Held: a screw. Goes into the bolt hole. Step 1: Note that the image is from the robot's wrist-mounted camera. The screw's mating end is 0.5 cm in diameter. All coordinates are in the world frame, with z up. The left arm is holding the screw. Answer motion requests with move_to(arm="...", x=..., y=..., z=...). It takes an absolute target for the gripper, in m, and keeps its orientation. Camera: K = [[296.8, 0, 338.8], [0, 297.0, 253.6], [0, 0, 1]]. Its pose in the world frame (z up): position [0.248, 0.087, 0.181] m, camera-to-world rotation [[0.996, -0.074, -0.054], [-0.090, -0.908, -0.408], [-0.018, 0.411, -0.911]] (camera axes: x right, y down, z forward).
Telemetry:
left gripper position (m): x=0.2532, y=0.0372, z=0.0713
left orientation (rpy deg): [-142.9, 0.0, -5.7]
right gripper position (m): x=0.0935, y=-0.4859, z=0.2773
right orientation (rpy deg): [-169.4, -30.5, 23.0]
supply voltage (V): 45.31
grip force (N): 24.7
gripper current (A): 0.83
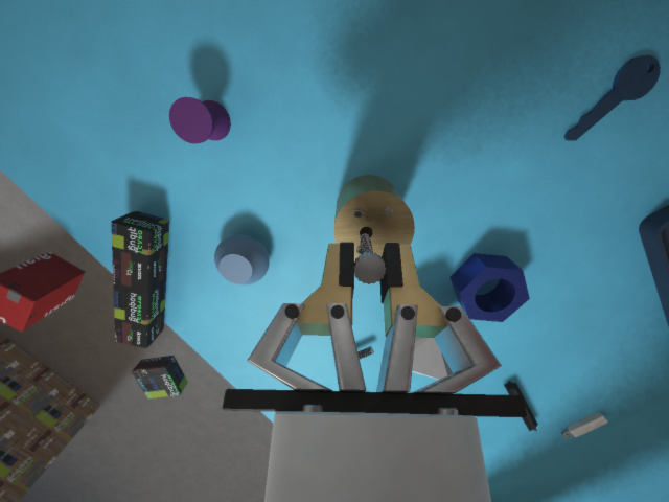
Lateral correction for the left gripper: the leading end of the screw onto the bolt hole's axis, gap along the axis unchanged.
move_to(arm="left", x=0.2543, y=0.0371, z=0.0713)
